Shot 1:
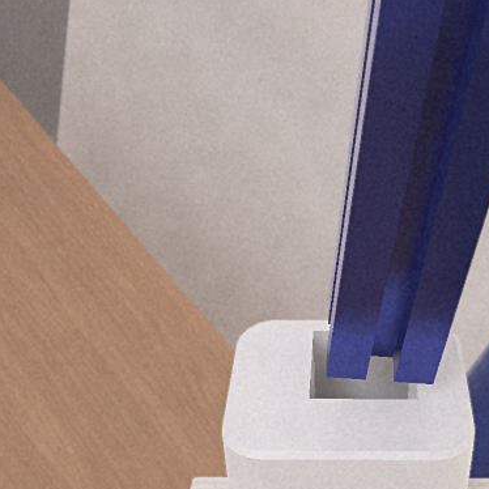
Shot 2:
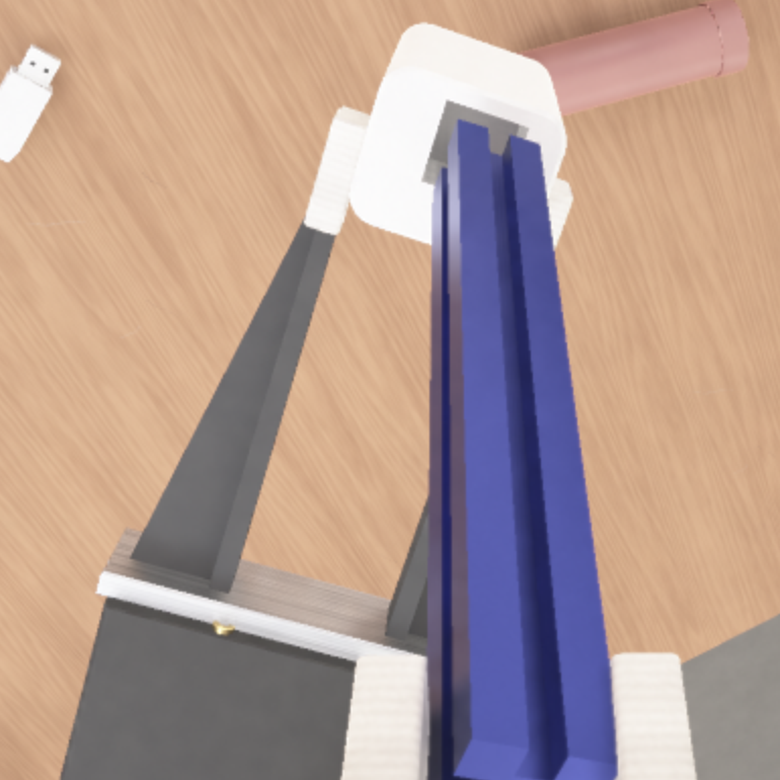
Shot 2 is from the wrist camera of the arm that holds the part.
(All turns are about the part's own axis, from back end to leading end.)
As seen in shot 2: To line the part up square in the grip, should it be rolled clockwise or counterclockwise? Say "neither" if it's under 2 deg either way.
Counterclockwise
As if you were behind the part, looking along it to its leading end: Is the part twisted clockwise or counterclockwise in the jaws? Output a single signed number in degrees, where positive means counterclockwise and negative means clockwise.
-19
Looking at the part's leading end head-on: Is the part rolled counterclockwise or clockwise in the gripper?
Counterclockwise
